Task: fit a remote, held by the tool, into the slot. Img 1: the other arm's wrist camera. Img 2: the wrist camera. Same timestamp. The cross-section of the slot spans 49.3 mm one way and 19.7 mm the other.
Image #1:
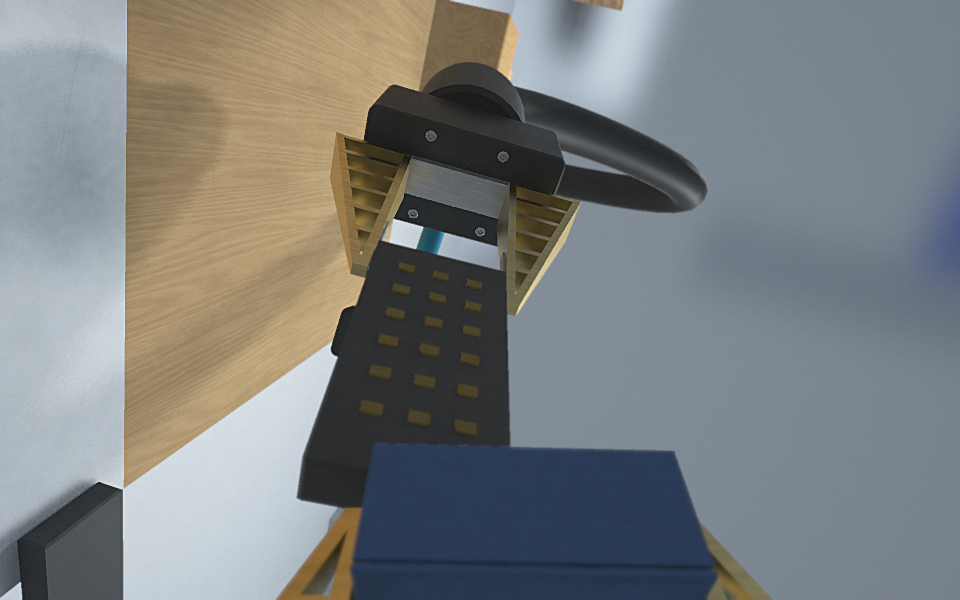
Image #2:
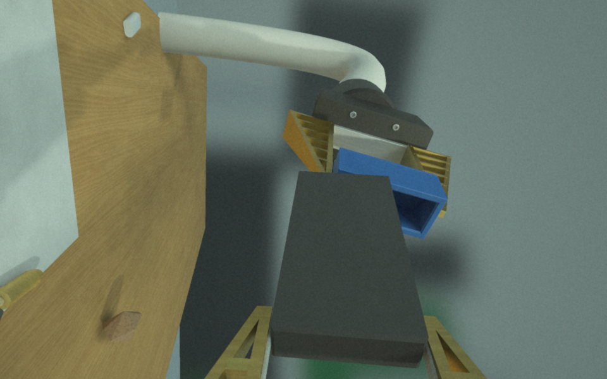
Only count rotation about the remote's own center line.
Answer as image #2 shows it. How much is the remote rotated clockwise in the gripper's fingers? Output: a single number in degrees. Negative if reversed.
0
